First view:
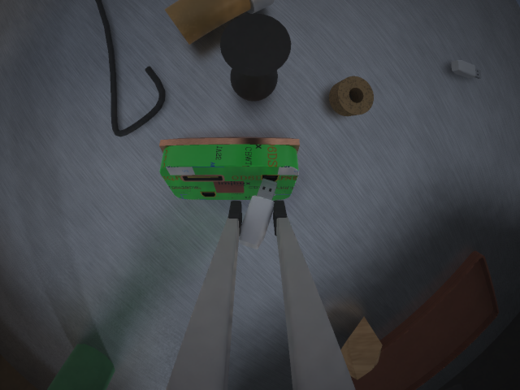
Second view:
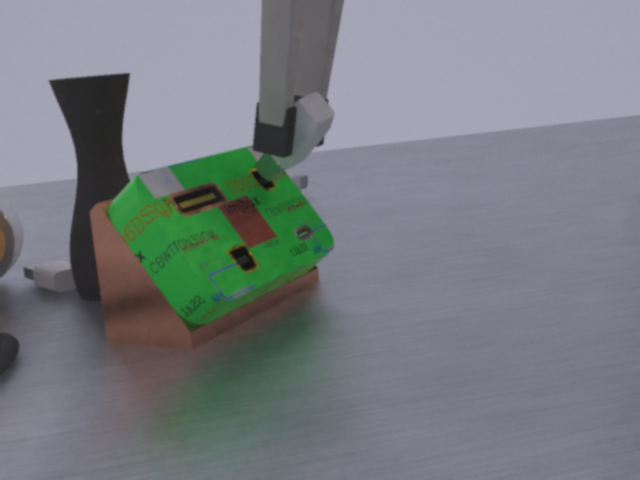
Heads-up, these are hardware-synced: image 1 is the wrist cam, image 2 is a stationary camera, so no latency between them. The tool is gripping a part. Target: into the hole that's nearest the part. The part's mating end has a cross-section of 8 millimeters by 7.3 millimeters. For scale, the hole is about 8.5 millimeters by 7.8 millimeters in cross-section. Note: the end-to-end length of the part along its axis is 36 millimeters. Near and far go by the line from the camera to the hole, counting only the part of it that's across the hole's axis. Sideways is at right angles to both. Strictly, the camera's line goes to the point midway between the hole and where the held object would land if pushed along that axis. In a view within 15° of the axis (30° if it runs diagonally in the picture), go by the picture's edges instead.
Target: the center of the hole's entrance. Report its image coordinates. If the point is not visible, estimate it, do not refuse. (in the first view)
(269, 178)
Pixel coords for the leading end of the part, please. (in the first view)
(269, 183)
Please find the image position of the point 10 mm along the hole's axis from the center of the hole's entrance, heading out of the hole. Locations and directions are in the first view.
(270, 194)
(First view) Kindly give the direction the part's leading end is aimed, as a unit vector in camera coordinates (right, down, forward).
[0.31, -0.86, 0.40]
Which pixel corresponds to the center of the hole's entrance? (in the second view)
(263, 179)
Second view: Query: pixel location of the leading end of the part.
(268, 170)
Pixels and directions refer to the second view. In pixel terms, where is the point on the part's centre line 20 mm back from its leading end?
(294, 137)
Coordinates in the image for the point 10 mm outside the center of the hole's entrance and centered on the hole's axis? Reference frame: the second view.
(282, 160)
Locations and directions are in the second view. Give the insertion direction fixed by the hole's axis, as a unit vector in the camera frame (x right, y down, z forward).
[-0.65, 0.57, 0.50]
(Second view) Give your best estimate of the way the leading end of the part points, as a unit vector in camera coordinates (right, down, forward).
[-0.46, 0.49, 0.74]
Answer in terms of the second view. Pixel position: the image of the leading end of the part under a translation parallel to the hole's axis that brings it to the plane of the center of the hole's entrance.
(261, 176)
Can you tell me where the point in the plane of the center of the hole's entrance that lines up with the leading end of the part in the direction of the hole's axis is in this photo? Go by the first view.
(269, 177)
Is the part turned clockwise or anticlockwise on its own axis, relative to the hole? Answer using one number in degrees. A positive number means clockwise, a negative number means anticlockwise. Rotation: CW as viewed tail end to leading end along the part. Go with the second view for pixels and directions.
-2
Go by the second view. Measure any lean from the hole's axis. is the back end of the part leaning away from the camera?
no
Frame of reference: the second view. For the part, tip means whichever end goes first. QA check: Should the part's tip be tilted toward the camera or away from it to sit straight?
The tip should be tilted 18° toward the camera.
